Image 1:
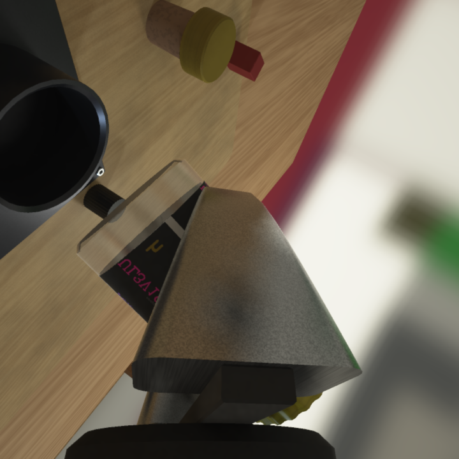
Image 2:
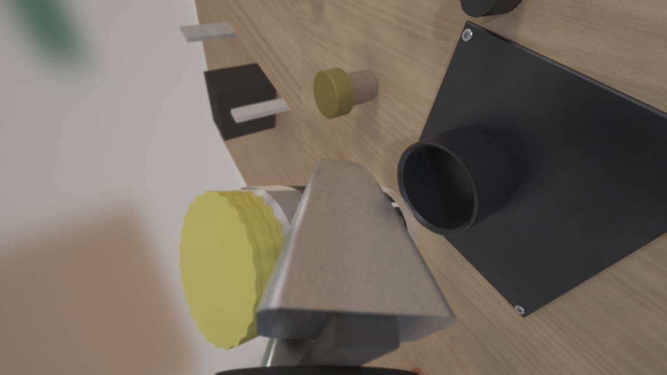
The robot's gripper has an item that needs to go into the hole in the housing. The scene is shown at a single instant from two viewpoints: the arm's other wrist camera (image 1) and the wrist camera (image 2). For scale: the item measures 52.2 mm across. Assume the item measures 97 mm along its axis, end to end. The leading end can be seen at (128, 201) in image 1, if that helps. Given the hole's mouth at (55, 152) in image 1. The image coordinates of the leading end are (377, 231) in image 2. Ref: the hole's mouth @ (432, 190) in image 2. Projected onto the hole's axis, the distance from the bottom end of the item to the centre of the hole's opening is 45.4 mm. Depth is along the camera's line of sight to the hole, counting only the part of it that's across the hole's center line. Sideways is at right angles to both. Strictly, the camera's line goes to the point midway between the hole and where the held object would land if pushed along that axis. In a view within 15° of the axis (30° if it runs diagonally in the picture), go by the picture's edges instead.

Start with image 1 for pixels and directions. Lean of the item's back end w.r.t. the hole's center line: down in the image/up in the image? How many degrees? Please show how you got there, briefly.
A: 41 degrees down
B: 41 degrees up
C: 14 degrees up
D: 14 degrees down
Leading end at (128, 201)
20 mm back along its center line: (165, 239)
If it were straight, that would be at (171, 228)
The difference has a component of 13.4 px down in the image
At about 2.7 px/mm, that's 13.4 / 2.7 = 5.0 mm
Its back end leans asin(5.0 / 20) = 14° that way, so its leading end points up in the image
Answer: D
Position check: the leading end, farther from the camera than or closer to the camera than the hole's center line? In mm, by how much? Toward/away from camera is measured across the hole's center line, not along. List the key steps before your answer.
Image 1: leading end at (128, 201), hole at (55, 152)
Image 2: leading end at (377, 231), hole at (432, 190)
Let g be the gap along the axis, d the offset away from image 1's camera, and s the offset downward in image 1
s ≈ 0.4 mm
In image 1 it looks 28.9 mm out along the axis: 0.76 g + 0.65 d = 28.9
In image 2 it looks 37.3 mm out along the axis: 0.74 g - 0.42 d - 0.52 s = 37.3
Solving: g = 45.6 mm, d = -8.9 mm
Answer: 8.9 mm closer
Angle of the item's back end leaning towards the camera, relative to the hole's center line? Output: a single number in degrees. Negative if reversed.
-25
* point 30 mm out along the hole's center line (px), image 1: (108, 187)
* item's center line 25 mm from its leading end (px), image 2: (350, 237)
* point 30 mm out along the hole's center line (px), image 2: (396, 207)
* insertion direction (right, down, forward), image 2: [0.83, -0.34, 0.44]
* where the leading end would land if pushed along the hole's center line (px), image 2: (432, 202)
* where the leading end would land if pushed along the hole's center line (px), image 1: (40, 144)
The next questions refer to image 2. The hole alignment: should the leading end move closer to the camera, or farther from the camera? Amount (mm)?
5.5 mm closer
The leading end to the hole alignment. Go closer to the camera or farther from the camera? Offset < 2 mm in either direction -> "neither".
closer
